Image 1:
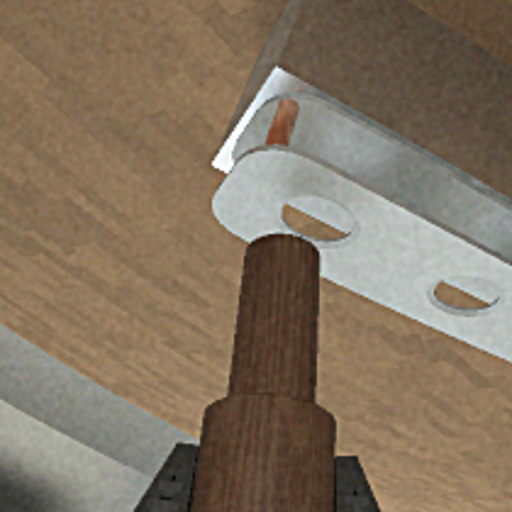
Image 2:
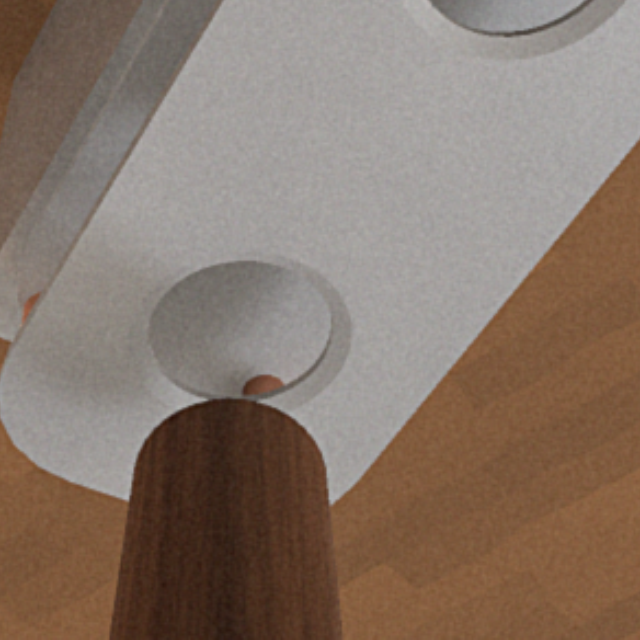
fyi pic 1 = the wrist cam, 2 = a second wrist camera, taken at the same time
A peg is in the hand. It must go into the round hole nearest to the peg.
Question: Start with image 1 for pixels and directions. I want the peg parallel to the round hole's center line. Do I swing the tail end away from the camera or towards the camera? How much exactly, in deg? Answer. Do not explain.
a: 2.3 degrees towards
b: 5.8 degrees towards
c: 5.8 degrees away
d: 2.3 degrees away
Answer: c
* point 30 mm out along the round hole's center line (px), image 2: (267, 637)
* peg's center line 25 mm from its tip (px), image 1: (274, 357)
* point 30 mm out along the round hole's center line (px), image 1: (285, 337)
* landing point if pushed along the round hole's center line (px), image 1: (294, 215)
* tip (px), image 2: (230, 482)
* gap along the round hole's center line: 11.8 mm
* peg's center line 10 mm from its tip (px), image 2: (228, 566)

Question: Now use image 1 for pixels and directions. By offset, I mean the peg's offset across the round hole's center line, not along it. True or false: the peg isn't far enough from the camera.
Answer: True
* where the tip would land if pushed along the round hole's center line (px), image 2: (223, 382)
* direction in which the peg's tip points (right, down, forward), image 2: [0.01, -0.30, 0.95]
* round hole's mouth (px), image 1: (316, 223)

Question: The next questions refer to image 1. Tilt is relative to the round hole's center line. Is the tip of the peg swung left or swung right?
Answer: It's swung left.

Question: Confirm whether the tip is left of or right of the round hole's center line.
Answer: left

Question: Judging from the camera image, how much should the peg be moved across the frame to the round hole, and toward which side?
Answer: 5.3 mm toward the right
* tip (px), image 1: (282, 257)
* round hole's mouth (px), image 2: (241, 340)

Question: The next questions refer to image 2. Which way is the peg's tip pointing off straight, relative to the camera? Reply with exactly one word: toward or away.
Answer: away

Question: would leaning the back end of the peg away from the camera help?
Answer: yes

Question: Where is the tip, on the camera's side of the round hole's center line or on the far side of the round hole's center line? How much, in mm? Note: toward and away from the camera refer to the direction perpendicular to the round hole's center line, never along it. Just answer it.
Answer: 5.0 mm to the far side

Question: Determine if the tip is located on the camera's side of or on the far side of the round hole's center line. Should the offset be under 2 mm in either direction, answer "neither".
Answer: far side
